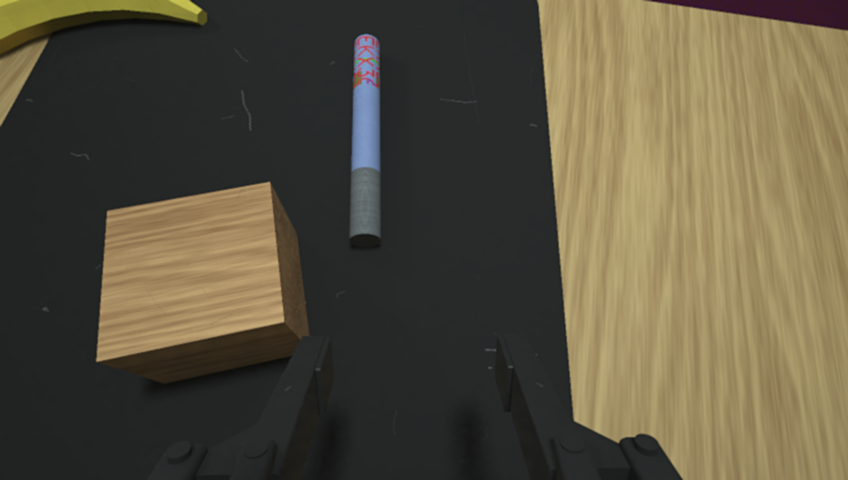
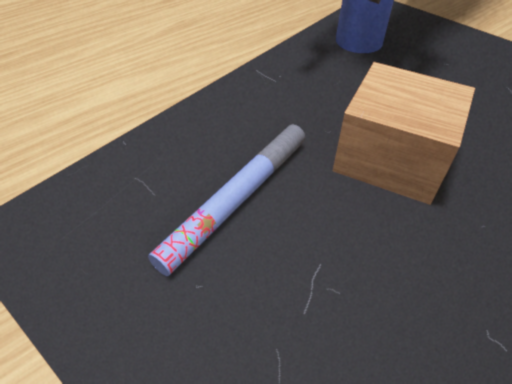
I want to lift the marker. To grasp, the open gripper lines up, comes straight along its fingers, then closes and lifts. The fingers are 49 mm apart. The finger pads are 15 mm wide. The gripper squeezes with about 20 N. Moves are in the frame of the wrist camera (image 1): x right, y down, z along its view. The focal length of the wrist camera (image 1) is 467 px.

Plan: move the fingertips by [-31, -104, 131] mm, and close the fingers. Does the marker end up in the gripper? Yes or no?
Yes

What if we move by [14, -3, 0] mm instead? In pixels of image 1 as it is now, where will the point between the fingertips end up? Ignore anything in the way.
[462, 346]

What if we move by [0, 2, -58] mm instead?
[407, 450]

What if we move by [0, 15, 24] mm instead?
[415, 381]

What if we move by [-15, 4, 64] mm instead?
[383, 329]

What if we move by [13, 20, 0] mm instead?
[457, 421]

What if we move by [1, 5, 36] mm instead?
[418, 345]

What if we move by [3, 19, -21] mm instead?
[425, 451]

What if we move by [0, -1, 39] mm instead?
[416, 329]
